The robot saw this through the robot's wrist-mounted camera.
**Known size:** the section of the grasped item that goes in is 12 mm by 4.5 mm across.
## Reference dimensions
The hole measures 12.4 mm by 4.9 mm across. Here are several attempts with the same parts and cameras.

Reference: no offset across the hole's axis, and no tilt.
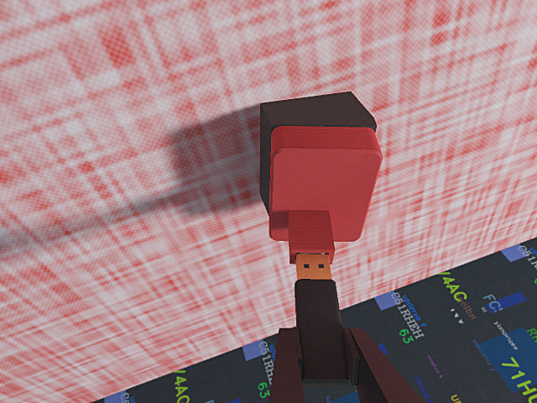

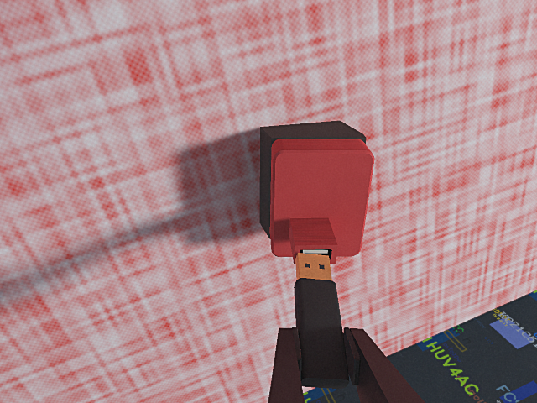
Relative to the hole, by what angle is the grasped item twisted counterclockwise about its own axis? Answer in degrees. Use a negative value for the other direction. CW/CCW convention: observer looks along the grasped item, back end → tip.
-8
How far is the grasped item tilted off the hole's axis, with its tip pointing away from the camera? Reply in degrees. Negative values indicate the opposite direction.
-16
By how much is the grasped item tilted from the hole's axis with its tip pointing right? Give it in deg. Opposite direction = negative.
6
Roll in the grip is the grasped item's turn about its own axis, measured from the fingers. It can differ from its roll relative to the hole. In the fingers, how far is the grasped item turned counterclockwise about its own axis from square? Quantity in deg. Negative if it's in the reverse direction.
-8
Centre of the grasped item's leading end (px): (311, 257)
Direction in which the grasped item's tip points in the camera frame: [0.00, -0.70, 0.71]

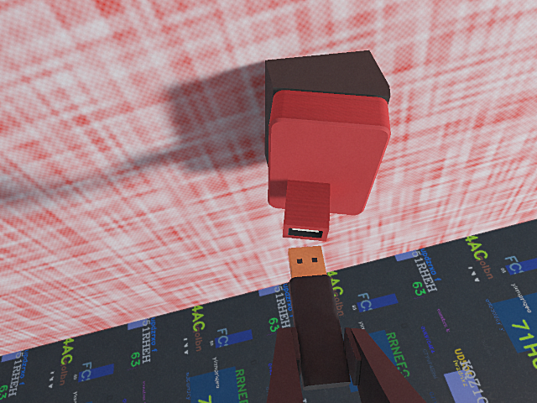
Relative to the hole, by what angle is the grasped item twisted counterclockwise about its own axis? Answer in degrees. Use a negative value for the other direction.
0
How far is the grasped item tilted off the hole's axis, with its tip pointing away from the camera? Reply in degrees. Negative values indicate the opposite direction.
-1
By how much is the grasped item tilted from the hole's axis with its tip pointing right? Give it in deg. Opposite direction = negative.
-11
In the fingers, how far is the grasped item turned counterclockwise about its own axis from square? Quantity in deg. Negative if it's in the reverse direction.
0
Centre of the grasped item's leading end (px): (304, 249)
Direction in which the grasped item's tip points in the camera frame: [-0.10, -0.81, 0.57]

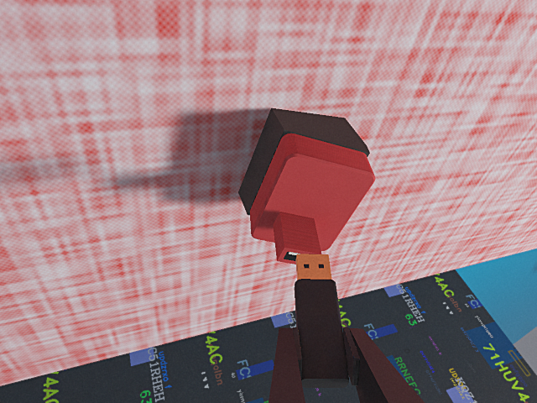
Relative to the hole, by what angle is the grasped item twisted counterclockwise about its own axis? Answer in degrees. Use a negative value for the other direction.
18
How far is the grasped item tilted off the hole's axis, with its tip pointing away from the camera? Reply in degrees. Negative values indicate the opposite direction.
-1
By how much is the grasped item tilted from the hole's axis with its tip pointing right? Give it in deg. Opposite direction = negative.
4
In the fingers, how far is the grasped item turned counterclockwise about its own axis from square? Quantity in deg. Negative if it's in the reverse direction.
0
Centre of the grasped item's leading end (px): (312, 257)
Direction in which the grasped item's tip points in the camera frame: [0.00, -0.70, 0.71]

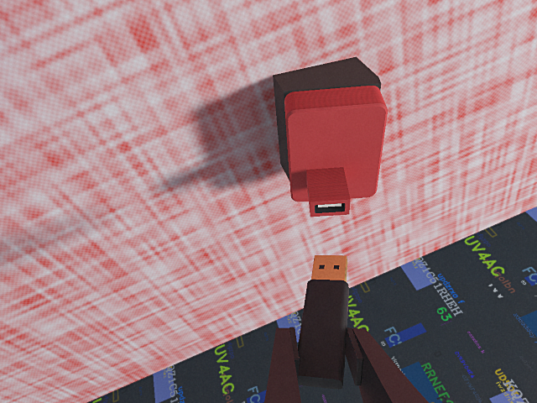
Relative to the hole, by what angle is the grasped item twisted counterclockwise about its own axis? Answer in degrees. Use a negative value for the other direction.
7
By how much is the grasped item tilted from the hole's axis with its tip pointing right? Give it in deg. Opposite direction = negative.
11
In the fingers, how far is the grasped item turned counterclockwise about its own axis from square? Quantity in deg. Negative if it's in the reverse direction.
14
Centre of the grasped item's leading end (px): (331, 258)
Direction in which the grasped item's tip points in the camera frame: [0.19, -0.69, 0.70]
